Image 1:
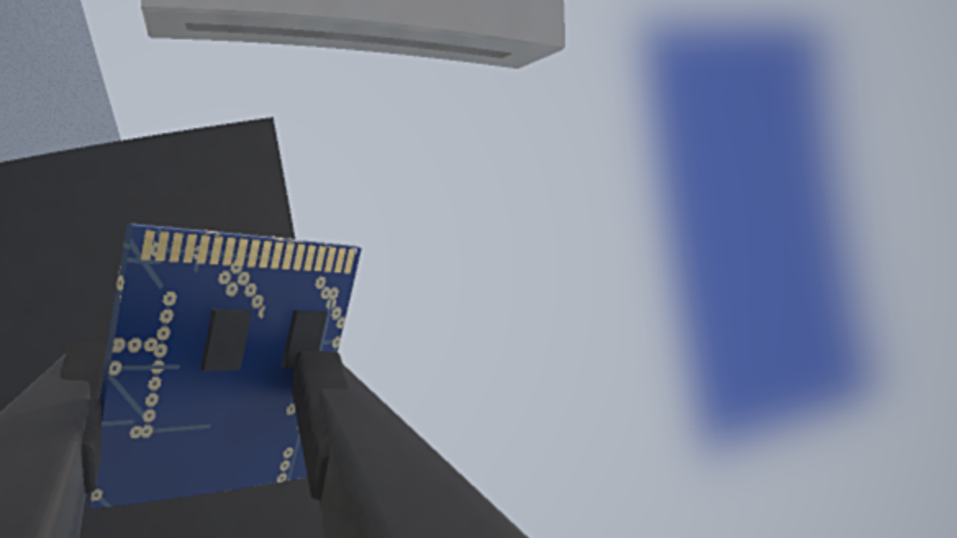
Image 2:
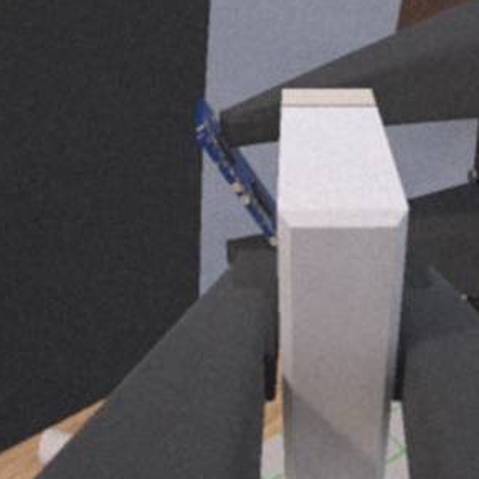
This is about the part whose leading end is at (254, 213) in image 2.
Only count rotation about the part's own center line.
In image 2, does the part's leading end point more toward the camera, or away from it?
Toward

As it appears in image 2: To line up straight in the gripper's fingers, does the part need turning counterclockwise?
No
